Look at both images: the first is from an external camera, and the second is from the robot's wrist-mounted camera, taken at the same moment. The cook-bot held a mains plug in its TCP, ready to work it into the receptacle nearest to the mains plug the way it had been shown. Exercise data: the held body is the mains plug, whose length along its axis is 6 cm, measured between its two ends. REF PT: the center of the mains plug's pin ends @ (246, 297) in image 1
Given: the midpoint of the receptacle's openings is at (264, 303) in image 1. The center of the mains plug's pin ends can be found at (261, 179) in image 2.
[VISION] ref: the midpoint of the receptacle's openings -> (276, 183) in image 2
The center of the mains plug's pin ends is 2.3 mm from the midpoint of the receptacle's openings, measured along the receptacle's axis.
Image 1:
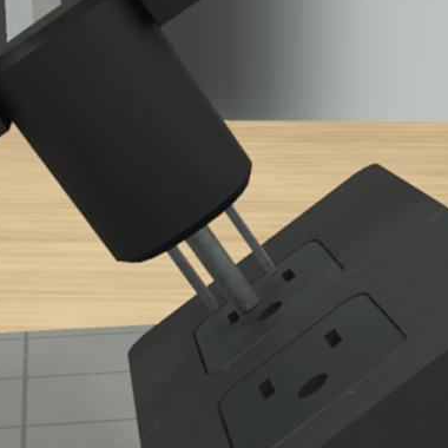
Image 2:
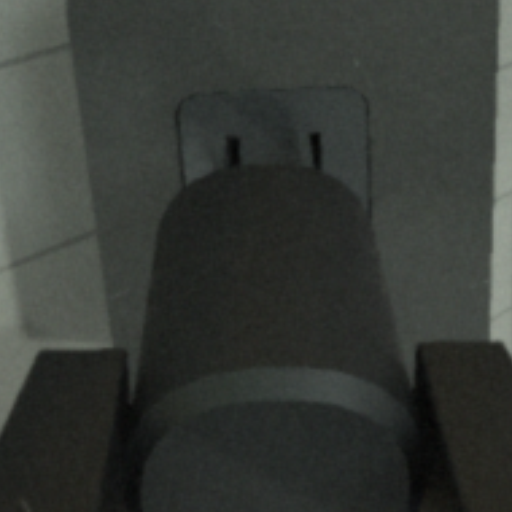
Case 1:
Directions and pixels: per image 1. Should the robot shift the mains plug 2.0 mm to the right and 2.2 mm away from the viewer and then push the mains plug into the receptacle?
Not yet. That move goes the wrong way. Swing the mains plug's tail end 2 degrees to the left and 3 degrees away from the viewer, pivoting on its leading end. Roll it 3 degrees anticlockwise, as seen from its tail end. Shift the mains plug 2.0 mm to the right and 2.2 mm toward the viewer. Then slide it straight in.
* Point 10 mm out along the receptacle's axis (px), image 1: (231, 260)
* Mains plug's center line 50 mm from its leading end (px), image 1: (83, 69)
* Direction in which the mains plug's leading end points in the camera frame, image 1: [0.54, 0.78, 0.30]
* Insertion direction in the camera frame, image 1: [0.59, 0.77, 0.26]
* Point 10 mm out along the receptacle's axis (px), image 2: (275, 215)
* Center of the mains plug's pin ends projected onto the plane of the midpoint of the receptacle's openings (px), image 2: (262, 172)
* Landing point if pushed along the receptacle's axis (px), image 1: (253, 307)
